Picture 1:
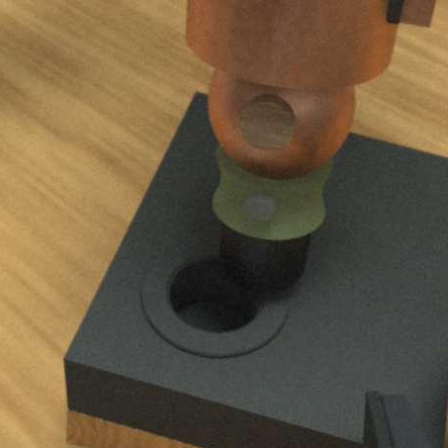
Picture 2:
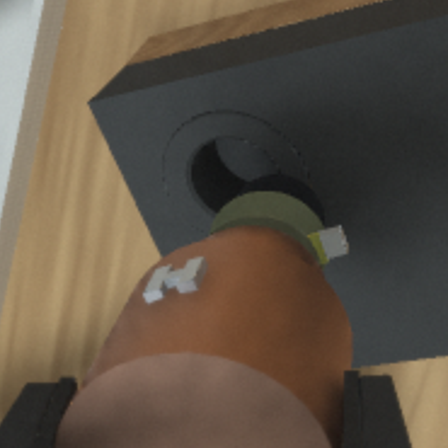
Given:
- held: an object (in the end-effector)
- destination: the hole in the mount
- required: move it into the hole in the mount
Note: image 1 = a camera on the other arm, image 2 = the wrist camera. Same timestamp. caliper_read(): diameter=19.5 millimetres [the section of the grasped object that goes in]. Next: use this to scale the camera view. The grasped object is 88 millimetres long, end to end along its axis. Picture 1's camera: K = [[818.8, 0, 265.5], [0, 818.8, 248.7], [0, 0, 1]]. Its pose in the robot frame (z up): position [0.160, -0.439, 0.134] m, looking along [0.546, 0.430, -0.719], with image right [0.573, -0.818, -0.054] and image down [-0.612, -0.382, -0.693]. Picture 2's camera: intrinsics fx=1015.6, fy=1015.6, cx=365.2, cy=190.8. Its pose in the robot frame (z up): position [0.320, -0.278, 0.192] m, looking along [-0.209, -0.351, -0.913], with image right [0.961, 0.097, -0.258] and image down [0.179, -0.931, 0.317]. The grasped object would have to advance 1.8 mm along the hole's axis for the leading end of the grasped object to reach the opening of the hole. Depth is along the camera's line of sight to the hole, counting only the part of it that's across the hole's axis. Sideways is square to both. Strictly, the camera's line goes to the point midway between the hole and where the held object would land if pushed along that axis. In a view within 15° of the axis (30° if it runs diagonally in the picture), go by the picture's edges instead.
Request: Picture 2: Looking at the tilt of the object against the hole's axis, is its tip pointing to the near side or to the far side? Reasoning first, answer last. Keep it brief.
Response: If it were straight, the object would be seen about 35° from end-on
It's seen about 25° from end-on
Its back end leans 35 - 25 = 10° to the near side, so its tip points to the far side
=> Far side

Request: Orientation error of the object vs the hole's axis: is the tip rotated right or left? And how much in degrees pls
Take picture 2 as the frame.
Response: 4° left
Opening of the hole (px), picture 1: [216, 292]
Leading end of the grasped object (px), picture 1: [261, 269]
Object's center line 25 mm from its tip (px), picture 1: [272, 175]
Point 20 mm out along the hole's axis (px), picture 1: [225, 231]
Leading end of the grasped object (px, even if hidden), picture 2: [279, 211]
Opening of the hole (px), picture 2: [234, 182]
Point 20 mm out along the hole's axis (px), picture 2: [203, 231]
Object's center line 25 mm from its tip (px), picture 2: [263, 264]
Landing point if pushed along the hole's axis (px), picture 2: [282, 207]
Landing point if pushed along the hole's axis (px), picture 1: [260, 274]

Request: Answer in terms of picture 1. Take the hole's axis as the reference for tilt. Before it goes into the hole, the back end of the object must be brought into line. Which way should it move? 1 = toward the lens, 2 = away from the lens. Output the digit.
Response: 1

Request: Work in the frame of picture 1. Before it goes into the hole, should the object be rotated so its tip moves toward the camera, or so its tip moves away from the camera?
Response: It should be rotated so its tip moves away from the camera.
